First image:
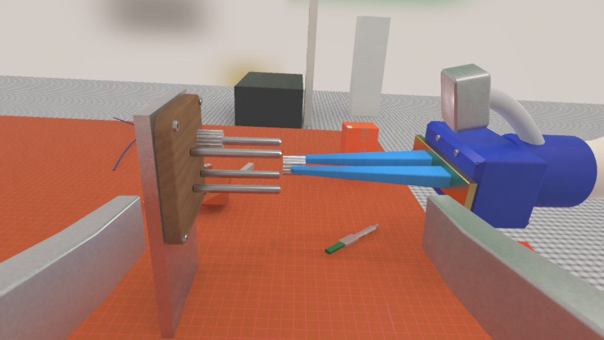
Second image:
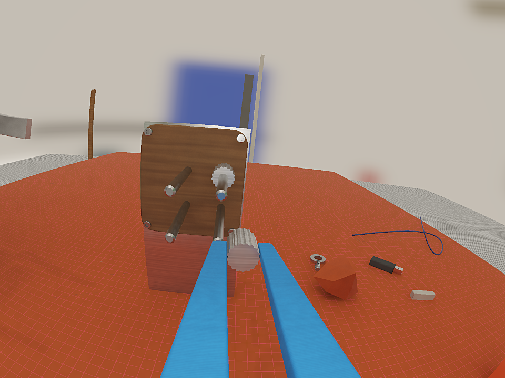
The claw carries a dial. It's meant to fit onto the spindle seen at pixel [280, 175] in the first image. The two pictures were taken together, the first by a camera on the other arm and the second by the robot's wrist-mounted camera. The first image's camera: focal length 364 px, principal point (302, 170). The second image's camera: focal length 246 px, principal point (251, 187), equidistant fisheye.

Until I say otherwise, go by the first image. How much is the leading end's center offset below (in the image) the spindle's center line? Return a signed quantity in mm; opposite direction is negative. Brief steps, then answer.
Leading end at (282, 165), spindle at (280, 175)
Gap along the axis ≈ 2.1 mm
Pushed straight on, it lands at (280, 165)
Its miss has a component of 9.8 px up in the image
Scale that way ≈ 1.32 px/mm
Offset = 9.8 / 1.32 = 7.4 mm
So: -7.4
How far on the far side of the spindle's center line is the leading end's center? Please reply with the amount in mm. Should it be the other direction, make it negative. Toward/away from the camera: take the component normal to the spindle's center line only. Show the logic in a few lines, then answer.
The first image: leading end at (282, 165), spindle at (280, 175)
The second image: leading end at (241, 241), spindle at (218, 243)
Let g be the gap along the axis, d the offset away from the first image's camera, and s the offset downward in the first image
s ≈ -7.4 mm
In the first image it looks 2.0 mm out along the axis: 1.0 g - 0.01 d = 2.0
In the second image it looks 11.6 mm across the axis (right is positive): 0.93 d - 0.37 s = 11.6
Solving: g = 2.1 mm, d = 9.5 mm
So: 9.5
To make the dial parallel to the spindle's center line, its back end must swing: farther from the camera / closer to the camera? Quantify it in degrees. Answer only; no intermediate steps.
0°
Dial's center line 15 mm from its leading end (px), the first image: (302, 165)
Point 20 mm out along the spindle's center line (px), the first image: (306, 175)
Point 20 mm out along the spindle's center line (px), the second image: (216, 263)
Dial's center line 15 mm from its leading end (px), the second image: (243, 255)
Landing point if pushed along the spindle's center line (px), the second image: (241, 239)
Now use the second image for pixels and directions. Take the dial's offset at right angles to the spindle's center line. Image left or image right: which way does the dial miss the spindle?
Image right
